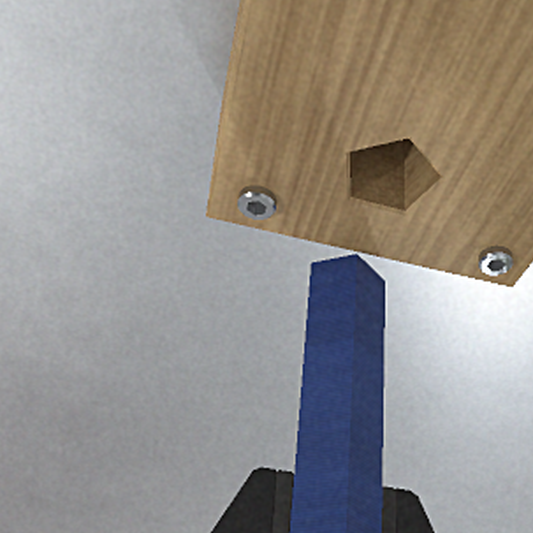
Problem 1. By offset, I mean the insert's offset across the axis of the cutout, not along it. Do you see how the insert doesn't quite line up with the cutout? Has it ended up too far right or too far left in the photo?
It's ended up too far left.

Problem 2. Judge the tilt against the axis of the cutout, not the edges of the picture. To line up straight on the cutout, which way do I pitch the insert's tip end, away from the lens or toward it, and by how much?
Toward the lens, 3°

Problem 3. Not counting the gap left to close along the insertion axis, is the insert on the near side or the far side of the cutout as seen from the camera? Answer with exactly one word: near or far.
far

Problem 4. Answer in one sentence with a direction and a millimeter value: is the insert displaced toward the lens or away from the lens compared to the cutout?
It is displaced 16.8 mm away from the lens.

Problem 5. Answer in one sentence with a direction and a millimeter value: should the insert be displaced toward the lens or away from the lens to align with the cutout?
It should be displaced 16.8 mm toward the lens.
